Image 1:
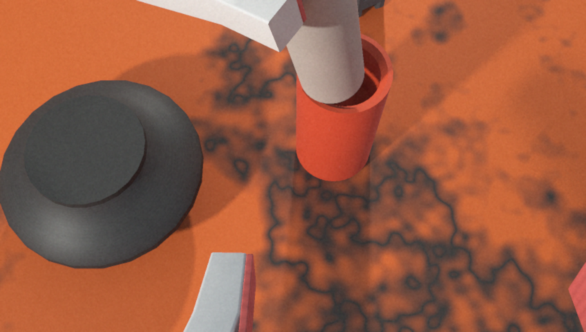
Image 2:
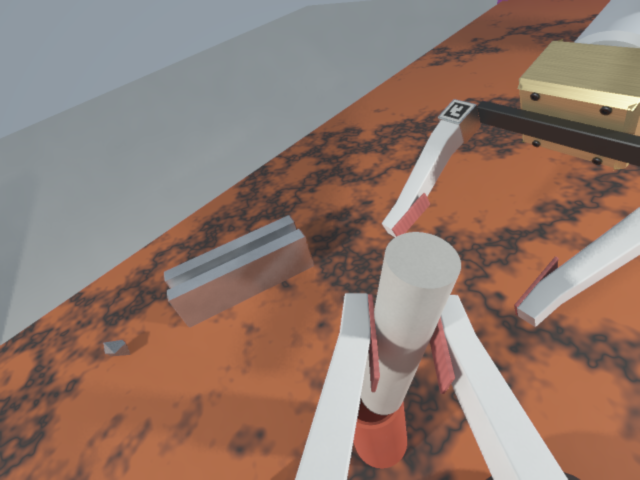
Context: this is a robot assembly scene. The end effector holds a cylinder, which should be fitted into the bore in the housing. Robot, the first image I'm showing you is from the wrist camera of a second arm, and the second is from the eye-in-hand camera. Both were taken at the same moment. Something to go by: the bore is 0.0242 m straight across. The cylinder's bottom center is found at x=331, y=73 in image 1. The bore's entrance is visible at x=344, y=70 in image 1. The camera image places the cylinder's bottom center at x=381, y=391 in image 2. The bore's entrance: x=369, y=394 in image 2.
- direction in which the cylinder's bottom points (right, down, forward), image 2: [0.01, 0.69, 0.72]
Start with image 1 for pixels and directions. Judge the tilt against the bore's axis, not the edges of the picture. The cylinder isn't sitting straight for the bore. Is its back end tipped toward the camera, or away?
Toward
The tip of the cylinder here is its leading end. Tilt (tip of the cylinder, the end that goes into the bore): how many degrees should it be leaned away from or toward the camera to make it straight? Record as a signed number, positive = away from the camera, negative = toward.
-8°
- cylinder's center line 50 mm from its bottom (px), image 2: x=397, y=339
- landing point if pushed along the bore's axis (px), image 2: x=382, y=396
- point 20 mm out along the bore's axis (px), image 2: x=364, y=375
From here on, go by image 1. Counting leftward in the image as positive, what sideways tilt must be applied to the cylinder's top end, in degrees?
-9°
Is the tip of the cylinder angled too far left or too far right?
Too far right
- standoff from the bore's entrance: 5 mm
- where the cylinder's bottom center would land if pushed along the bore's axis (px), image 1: x=330, y=81
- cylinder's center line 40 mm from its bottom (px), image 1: x=314, y=2
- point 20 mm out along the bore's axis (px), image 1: x=350, y=33
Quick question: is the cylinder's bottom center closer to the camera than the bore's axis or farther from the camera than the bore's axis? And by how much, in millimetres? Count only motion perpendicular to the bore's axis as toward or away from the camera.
closer, 5 mm
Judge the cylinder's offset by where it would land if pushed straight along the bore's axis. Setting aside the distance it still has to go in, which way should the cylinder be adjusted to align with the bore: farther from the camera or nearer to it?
Farther
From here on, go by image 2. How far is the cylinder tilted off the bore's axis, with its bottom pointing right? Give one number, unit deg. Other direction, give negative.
-11
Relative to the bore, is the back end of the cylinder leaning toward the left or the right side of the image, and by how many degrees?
Toward the right side, 11 degrees
